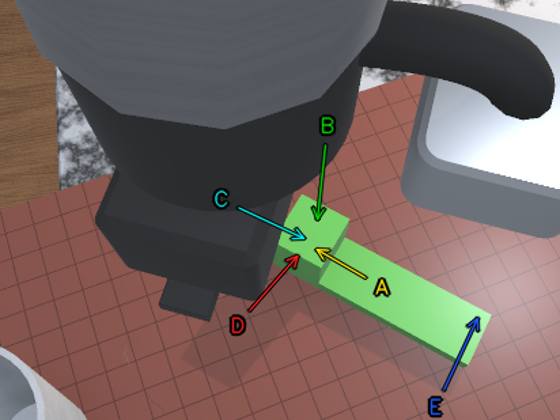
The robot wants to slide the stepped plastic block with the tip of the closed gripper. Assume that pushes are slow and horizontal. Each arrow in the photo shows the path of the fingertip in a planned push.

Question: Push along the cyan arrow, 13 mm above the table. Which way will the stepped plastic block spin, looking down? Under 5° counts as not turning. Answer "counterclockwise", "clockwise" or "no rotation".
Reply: no rotation
